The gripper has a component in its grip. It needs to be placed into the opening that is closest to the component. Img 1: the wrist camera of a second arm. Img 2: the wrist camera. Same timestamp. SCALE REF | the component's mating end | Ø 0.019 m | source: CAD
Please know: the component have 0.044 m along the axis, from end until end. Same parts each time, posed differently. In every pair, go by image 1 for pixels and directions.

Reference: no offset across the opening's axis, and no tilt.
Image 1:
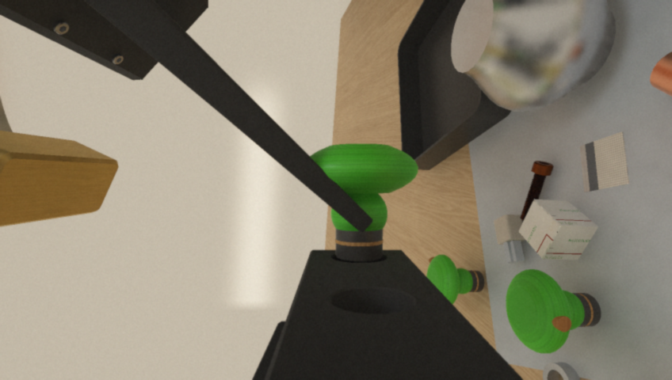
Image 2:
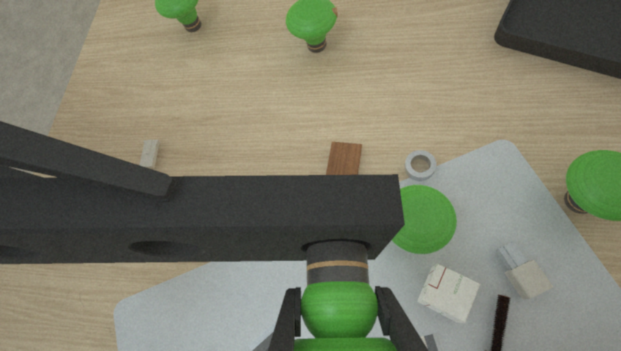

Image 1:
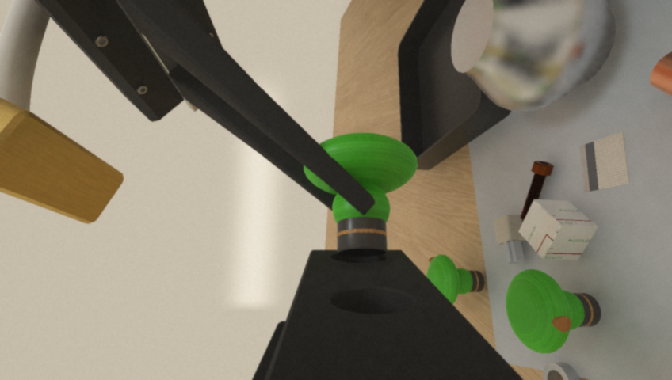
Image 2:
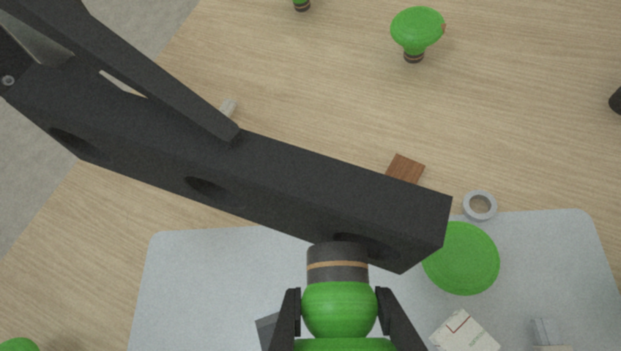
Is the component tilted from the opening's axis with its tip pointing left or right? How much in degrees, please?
Right, 1 degree
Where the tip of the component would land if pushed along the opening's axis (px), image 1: [362, 261]

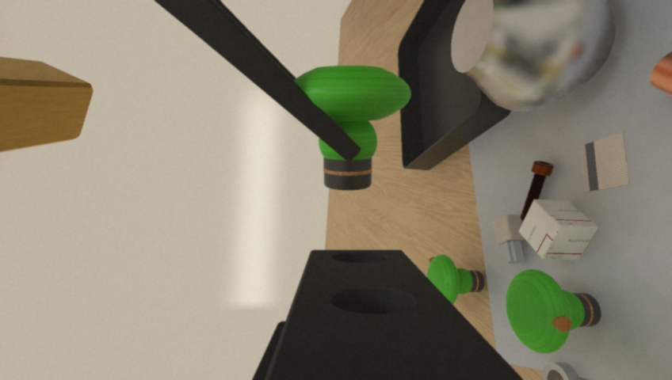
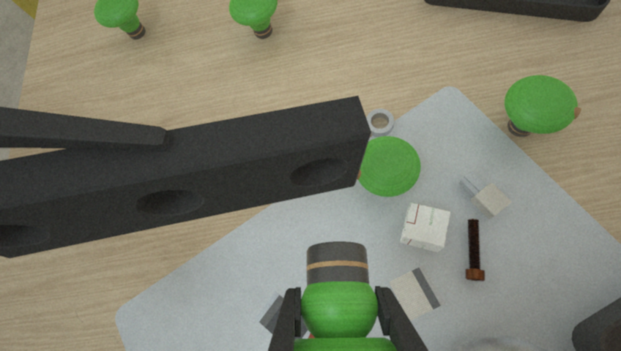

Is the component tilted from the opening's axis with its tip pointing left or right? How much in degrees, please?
Left, 1 degree
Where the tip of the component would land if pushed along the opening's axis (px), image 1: [347, 257]

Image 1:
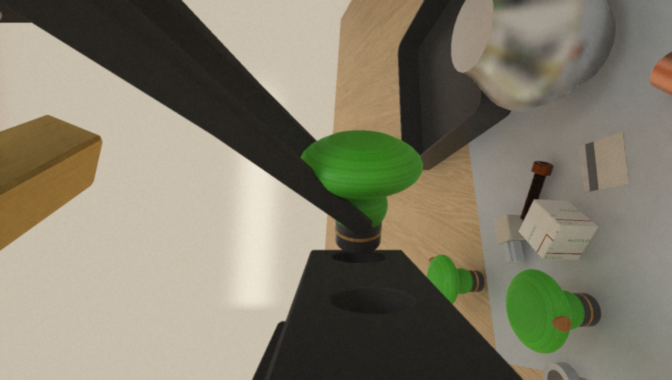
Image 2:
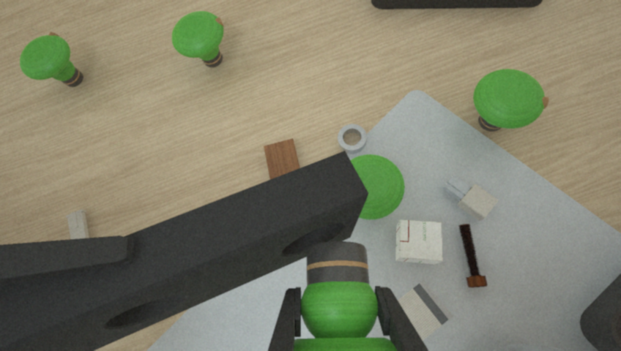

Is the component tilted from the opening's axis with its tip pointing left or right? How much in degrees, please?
Left, 2 degrees
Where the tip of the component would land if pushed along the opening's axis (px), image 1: [357, 254]

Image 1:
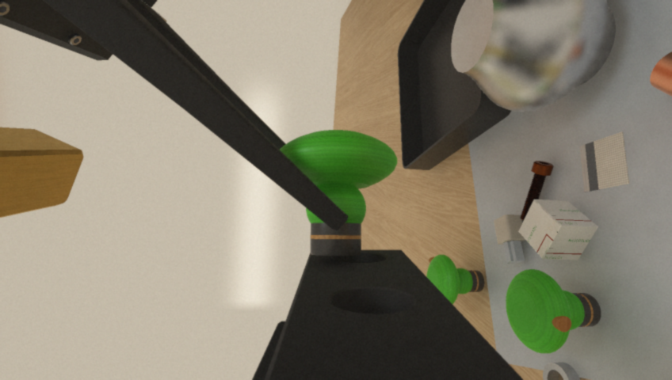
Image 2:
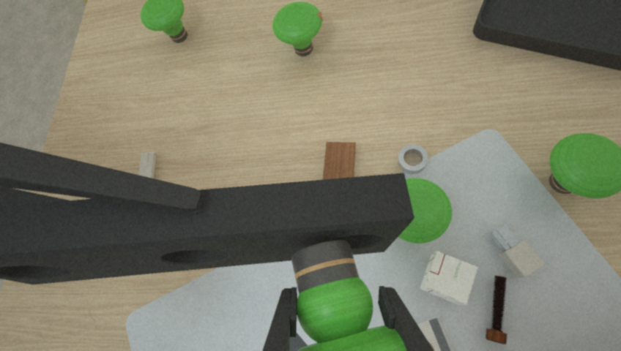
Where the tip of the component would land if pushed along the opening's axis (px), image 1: [335, 263]

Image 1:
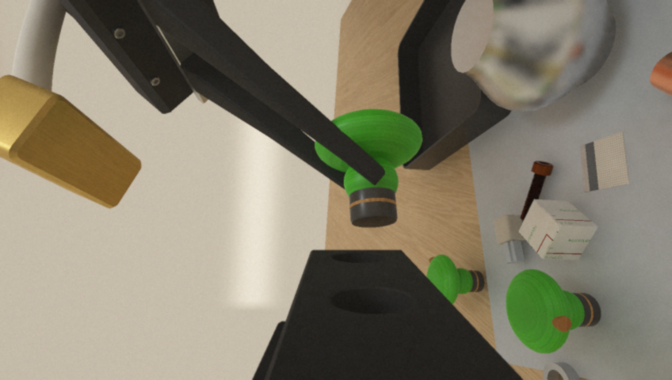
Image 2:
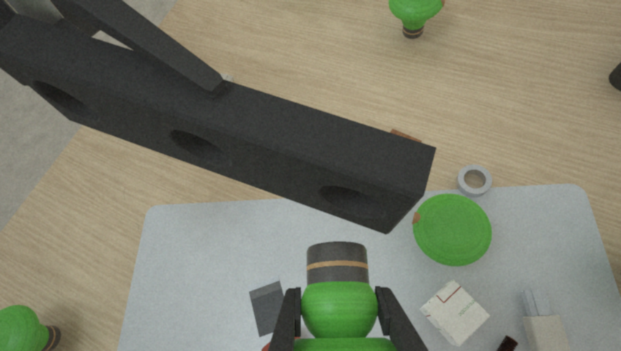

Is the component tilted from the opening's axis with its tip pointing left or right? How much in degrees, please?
Right, 4 degrees
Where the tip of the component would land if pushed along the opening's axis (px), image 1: [373, 256]
